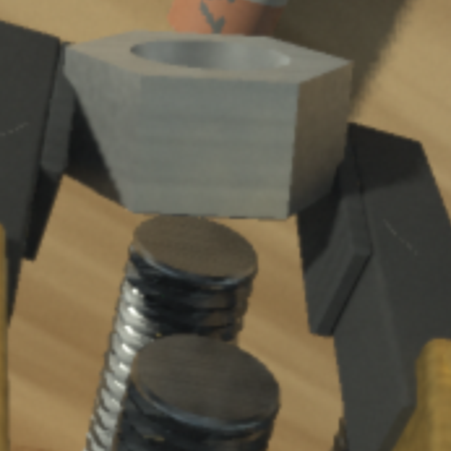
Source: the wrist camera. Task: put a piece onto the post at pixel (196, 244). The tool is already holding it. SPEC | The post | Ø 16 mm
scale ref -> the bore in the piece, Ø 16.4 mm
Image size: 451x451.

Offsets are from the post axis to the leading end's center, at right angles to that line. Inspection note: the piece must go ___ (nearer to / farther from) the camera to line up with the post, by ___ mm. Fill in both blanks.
Farther from, 13.9 mm
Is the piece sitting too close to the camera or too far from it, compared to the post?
Too close
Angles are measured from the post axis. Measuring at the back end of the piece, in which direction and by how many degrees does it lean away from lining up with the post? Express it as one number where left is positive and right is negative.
+9°
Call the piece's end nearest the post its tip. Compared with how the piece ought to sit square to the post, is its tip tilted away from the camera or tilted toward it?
Toward it
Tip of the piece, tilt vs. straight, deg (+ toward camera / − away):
9°
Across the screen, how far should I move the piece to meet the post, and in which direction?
1.2 mm to the right
